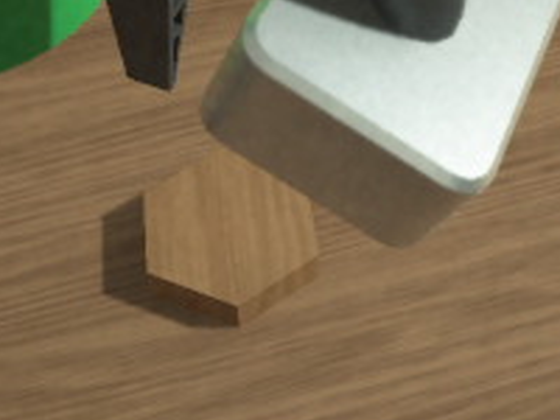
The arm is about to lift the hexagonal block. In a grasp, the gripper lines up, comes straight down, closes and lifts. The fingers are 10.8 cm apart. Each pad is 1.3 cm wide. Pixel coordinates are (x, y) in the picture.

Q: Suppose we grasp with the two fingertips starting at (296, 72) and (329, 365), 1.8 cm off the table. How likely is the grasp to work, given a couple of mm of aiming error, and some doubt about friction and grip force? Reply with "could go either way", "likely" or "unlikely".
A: unlikely
